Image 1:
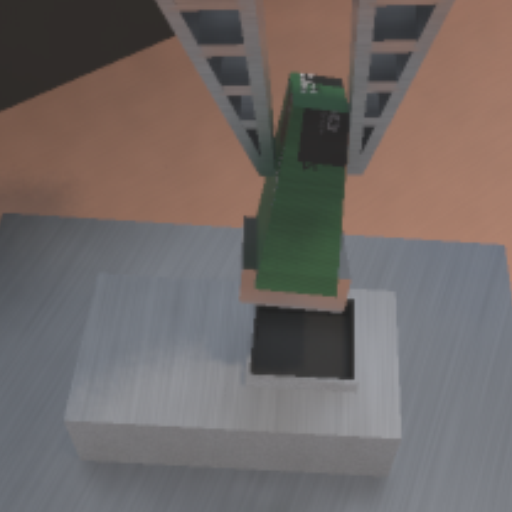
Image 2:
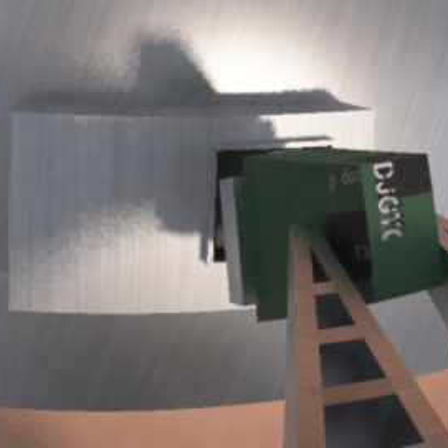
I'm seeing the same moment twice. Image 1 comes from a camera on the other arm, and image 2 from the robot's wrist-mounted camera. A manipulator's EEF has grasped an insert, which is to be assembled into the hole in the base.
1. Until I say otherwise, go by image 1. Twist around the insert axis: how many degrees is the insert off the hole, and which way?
3°, counterclockwise
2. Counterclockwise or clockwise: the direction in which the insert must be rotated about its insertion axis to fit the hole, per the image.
clockwise
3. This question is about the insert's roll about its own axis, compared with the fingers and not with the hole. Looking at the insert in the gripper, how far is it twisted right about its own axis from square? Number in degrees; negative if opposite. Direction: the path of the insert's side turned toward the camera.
3
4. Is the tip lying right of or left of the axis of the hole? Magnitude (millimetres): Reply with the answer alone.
5.6 mm left
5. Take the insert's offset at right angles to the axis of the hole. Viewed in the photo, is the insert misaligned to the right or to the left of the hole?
Left
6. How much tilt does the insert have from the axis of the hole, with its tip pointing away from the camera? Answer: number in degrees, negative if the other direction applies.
-17
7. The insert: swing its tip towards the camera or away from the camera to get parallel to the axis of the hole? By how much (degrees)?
17 degrees away
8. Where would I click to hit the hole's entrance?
[303, 335]
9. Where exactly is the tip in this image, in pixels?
[289, 280]
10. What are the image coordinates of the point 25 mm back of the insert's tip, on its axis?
[301, 203]
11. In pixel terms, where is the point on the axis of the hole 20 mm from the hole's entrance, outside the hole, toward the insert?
[307, 295]
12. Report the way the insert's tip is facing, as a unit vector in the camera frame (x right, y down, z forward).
[-0.14, 0.74, 0.66]
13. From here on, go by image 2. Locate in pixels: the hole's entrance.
[273, 205]
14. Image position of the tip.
[282, 234]
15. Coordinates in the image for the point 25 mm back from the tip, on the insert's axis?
[327, 232]
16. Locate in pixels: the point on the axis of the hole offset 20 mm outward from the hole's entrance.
[296, 223]
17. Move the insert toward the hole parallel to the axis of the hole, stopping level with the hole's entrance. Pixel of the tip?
[254, 207]
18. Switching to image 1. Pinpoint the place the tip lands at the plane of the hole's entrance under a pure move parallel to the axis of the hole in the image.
[286, 334]
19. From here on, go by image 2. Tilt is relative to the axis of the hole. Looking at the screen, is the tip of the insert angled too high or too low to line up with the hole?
Too low
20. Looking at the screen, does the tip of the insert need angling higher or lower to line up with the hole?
Higher
